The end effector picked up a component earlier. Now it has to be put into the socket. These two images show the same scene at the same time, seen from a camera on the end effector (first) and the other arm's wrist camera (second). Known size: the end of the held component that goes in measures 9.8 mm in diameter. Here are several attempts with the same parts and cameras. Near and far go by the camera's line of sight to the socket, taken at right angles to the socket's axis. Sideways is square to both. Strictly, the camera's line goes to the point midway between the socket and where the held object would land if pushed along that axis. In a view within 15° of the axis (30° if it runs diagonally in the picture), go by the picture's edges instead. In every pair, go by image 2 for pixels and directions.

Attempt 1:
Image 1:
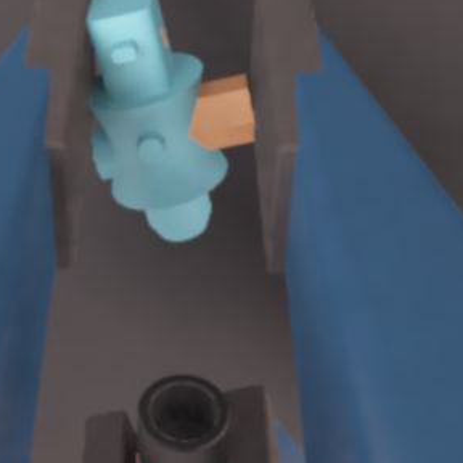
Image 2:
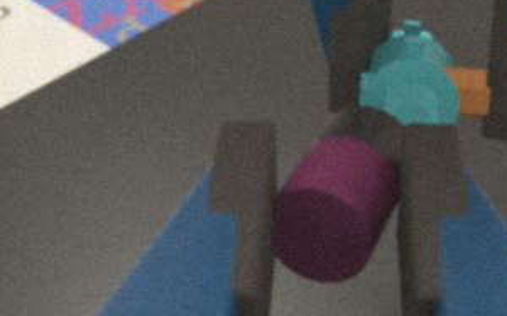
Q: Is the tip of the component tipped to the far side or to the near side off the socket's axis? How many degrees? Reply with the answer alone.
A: Near side, 14 deg

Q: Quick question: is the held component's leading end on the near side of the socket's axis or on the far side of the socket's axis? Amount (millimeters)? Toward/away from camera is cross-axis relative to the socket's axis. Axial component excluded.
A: Far side, 10.1 mm

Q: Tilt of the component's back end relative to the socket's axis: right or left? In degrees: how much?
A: Left, 10 deg

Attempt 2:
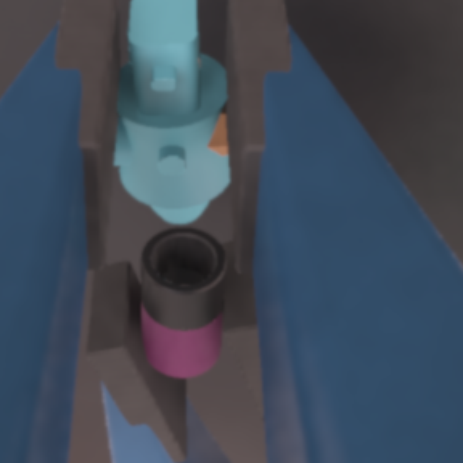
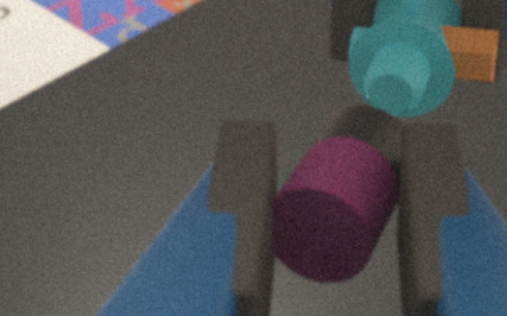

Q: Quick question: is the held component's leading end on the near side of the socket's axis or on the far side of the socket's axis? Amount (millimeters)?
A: Near side, 1.2 mm

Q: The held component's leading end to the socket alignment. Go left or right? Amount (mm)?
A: Right, 1.5 mm

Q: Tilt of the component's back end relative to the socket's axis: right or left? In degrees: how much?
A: Left, 4 deg

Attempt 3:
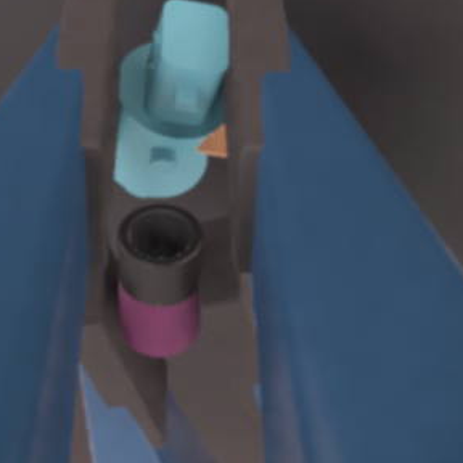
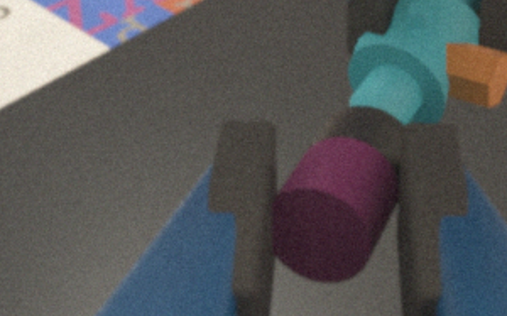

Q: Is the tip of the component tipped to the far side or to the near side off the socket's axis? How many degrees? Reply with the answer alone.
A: Far side, 18 deg

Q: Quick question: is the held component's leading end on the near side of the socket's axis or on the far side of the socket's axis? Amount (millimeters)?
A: Far side, 3.2 mm

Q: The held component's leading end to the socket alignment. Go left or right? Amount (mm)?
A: Right, 2.0 mm

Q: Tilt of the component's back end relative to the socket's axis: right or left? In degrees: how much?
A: Right, 5 deg

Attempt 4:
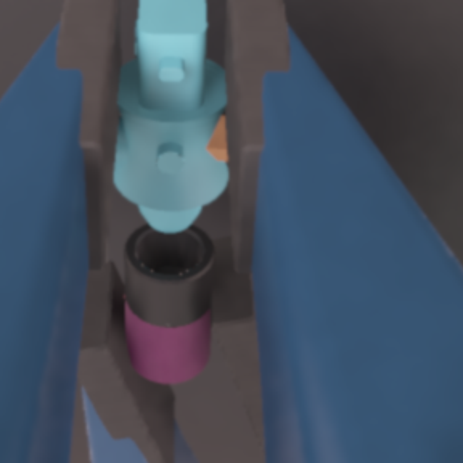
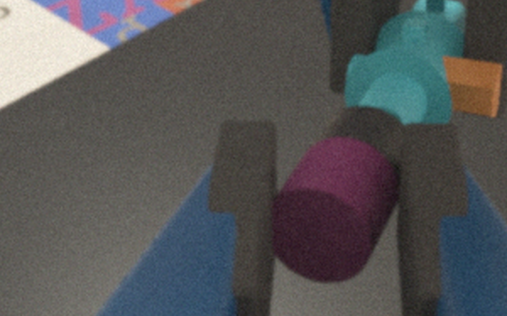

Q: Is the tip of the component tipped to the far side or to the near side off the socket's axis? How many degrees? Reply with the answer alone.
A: 0 deg

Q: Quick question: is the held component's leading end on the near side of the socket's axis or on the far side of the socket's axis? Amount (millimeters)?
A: 0.0 mm

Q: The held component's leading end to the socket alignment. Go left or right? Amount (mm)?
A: 0.0 mm

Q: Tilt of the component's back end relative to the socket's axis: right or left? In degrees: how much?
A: 0 deg
